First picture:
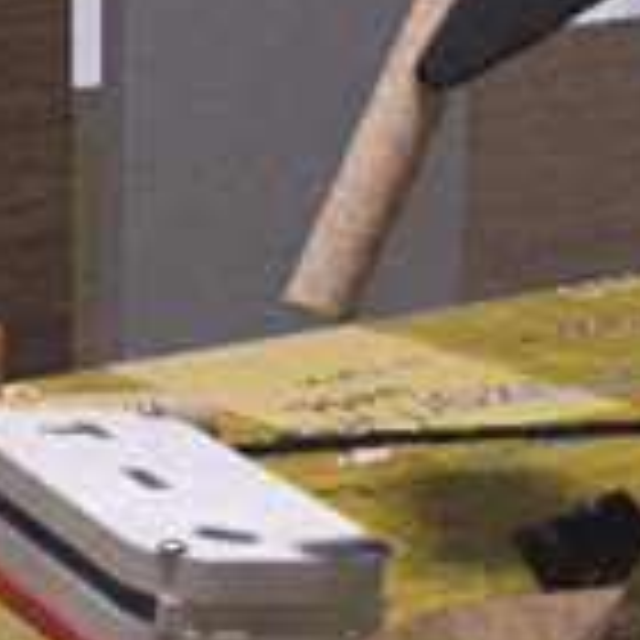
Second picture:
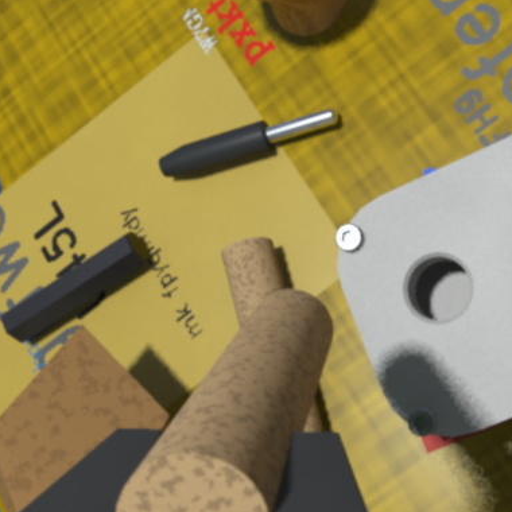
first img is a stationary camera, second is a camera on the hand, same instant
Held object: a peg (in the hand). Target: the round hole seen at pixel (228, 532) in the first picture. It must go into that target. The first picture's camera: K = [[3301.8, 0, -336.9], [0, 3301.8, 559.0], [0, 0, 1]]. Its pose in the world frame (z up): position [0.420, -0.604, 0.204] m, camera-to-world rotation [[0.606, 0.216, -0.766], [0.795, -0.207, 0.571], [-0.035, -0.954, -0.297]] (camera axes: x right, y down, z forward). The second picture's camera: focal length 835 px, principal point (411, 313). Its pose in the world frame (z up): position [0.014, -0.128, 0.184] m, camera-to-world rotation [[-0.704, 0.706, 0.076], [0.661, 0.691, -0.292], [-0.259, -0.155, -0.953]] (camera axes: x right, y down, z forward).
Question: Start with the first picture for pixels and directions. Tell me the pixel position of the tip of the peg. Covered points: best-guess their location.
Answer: (316, 313)
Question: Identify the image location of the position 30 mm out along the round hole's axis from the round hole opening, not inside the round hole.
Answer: (247, 372)
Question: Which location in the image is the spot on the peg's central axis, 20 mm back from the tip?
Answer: (363, 207)
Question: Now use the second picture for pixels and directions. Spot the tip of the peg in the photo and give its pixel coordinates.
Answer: (291, 329)
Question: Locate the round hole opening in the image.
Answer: (438, 288)
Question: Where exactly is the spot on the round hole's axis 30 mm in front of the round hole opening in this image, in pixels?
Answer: (403, 273)
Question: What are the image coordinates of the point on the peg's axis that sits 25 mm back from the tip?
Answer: (263, 385)
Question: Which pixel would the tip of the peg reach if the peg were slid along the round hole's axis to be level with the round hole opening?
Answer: (371, 337)
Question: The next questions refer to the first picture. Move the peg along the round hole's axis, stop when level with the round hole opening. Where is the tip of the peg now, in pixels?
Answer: (285, 557)
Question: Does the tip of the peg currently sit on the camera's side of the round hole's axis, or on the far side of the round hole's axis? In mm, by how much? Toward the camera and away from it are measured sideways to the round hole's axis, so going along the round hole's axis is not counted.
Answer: 12.9 mm to the camera's side
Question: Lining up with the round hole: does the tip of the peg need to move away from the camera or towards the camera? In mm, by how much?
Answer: 12.9 mm away
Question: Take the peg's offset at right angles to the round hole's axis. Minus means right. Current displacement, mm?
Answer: -10.6 mm
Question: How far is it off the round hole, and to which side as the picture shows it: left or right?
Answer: 10.6 mm to the right
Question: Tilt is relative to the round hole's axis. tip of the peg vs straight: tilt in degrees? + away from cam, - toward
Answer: -14°
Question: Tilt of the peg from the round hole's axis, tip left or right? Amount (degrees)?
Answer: 17° left
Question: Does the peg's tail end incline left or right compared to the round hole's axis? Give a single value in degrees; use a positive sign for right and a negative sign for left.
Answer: +17
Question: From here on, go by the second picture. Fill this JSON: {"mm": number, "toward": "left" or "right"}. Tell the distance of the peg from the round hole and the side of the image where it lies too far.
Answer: {"mm": 13.7, "toward": "left"}
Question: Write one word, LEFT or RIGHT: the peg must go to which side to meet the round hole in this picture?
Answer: RIGHT
